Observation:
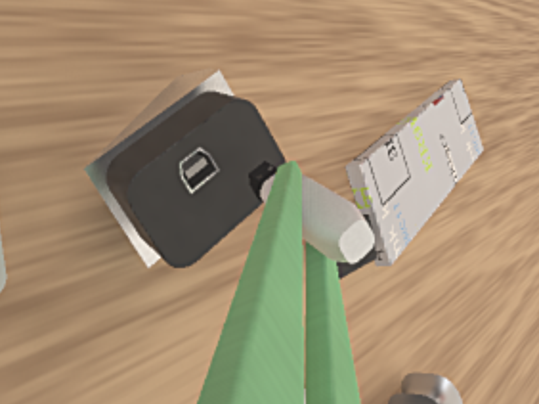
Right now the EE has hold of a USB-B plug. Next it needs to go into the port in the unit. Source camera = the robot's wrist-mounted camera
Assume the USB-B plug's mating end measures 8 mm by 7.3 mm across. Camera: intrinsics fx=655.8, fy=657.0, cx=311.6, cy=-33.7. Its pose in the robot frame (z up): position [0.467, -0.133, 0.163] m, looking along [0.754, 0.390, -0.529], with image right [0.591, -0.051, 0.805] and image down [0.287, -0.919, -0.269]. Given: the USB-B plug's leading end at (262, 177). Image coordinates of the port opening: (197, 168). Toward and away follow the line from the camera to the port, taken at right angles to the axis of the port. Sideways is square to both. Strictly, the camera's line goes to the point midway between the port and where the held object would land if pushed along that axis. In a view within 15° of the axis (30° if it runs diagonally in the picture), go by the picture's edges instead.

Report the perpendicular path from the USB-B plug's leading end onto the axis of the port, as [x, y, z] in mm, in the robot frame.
[-13.5, 0.0, -5.1]

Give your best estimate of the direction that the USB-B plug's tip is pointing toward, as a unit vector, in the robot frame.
[0.38, 0.36, -0.85]

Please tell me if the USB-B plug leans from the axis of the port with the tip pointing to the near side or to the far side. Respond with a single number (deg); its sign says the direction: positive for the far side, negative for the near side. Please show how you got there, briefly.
If it were straight, the USB-B plug would be seen about 31° from end-on
It's seen about 29° from end-on
Its tail end leans 31 - 29 = 2° to the near side, so its tip points to the far side
Answer: 2

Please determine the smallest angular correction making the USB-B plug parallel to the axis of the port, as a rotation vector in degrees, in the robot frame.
[-3, 3, 0]

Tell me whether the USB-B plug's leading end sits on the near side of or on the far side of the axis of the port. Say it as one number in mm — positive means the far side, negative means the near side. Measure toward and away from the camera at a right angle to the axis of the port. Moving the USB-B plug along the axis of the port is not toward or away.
13.3

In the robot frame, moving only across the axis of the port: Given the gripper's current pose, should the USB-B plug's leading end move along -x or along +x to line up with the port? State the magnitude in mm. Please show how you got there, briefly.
Move toward the bottom of the picture ≈ 5.5 mm, along [-0.25, -0.88, -0.41]
Move to the far side ≈ -13.3 mm, along [0.91, -0.36, 0.21]
x: 5.5 × -0.25 + -13.3 × 0.91 = -13.5 mm
Answer: -x, 13.5 mm

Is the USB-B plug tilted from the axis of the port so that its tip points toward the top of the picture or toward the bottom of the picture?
Up

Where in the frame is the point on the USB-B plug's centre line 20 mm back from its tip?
(296, 200)

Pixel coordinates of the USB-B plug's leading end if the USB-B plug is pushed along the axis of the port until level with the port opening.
(244, 169)

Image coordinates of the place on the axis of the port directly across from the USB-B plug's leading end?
(213, 177)

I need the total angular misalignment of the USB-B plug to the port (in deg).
4 degrees
